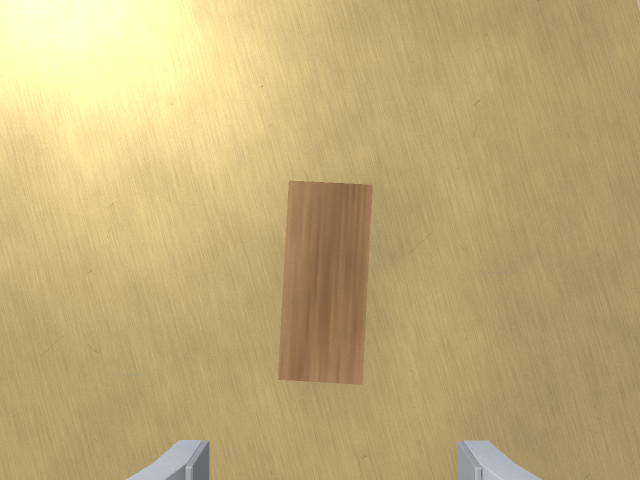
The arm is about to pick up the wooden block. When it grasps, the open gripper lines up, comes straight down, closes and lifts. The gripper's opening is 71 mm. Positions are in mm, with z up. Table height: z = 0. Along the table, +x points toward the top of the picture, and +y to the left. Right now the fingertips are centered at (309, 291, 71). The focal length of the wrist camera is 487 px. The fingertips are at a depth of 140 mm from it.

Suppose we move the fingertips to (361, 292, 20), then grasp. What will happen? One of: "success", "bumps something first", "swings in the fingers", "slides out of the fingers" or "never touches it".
success

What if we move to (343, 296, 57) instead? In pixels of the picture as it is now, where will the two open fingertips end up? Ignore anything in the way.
(207, 346) and (429, 345)
